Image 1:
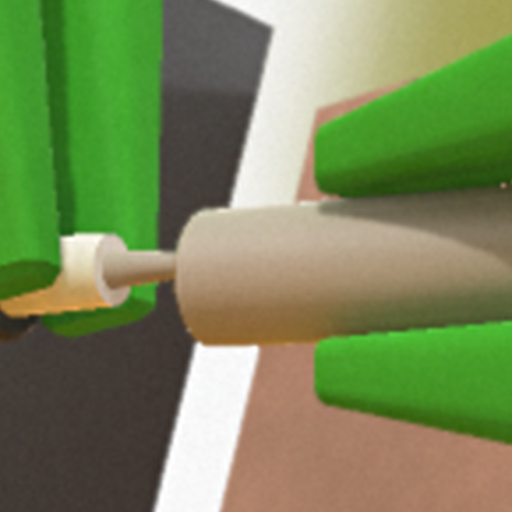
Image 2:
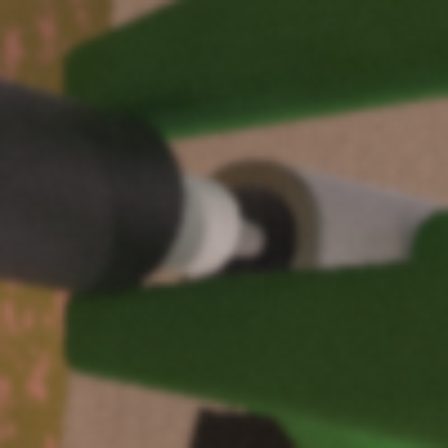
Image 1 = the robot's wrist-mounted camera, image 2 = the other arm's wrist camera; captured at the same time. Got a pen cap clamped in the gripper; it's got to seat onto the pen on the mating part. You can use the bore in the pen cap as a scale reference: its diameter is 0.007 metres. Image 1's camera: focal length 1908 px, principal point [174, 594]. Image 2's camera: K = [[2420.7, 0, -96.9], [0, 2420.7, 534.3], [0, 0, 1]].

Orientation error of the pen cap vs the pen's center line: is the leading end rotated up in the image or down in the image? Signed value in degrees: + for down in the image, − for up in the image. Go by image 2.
1

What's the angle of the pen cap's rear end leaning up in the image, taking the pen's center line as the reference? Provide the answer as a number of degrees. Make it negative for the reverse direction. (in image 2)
1

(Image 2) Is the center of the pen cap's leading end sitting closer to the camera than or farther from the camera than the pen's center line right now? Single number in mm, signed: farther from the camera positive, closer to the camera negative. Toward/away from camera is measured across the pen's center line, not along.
1.3

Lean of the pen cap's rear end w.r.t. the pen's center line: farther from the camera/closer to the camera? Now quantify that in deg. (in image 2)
0°
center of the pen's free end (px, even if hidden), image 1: [183, 264]
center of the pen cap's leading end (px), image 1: [207, 280]
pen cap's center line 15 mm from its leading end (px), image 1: [389, 268]
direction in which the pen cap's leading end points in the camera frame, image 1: [-0.86, -0.03, 0.51]
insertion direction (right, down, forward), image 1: [-0.85, -0.03, 0.53]
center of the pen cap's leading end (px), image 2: [247, 241]
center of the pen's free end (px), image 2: [249, 239]
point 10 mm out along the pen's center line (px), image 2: [324, 257]
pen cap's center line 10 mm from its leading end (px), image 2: [320, 255]
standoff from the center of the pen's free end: 2.1 mm
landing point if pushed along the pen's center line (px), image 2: [230, 237]
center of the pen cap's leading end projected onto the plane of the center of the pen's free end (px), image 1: [183, 281]
